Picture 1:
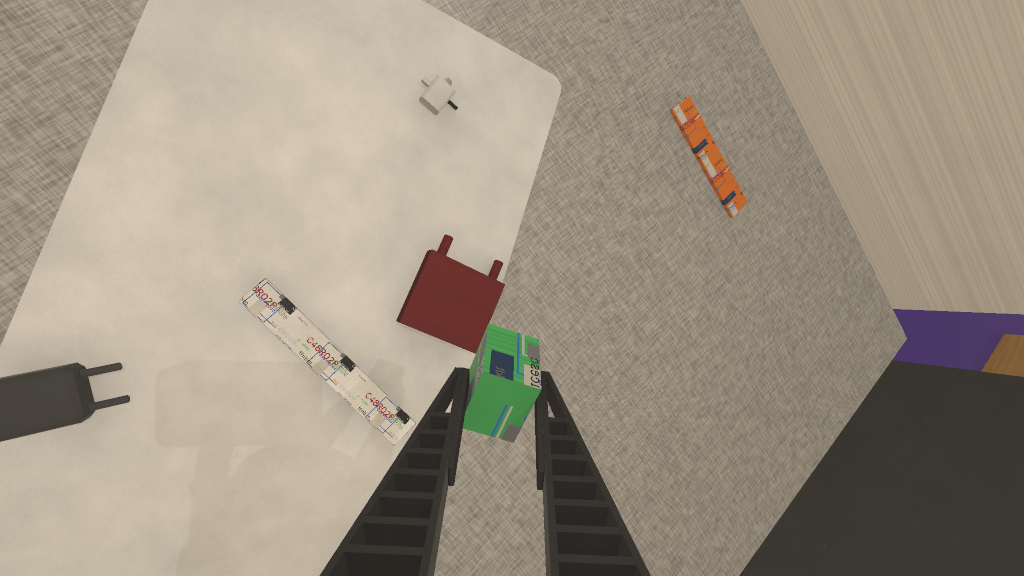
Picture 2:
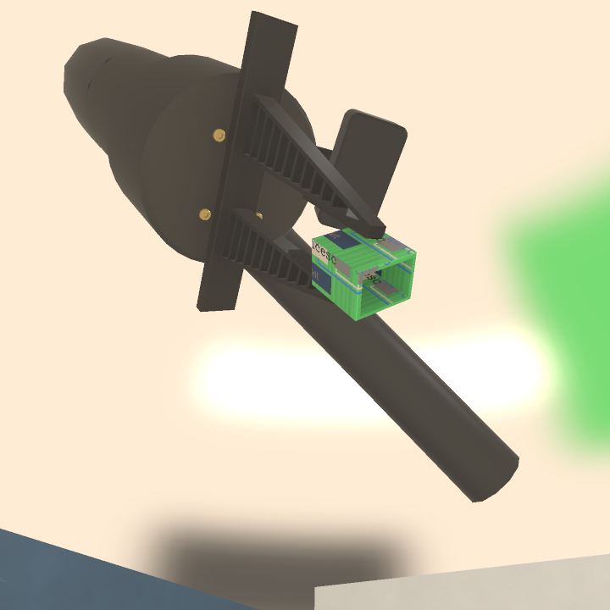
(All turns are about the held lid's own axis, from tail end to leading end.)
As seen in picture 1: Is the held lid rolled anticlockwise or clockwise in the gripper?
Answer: clockwise

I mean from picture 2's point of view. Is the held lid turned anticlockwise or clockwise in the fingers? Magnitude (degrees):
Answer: 18.0° anticlockwise
